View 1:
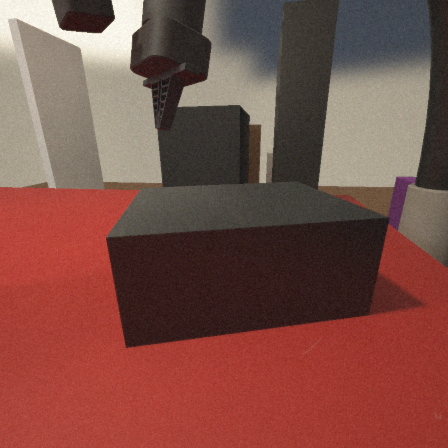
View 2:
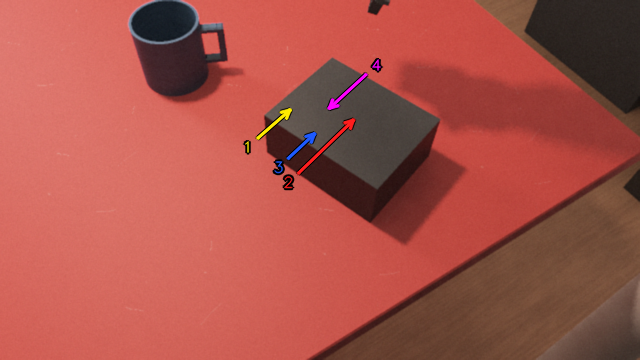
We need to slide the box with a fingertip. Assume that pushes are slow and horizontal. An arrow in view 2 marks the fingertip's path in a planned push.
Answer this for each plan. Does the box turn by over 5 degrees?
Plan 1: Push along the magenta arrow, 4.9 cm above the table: Yes
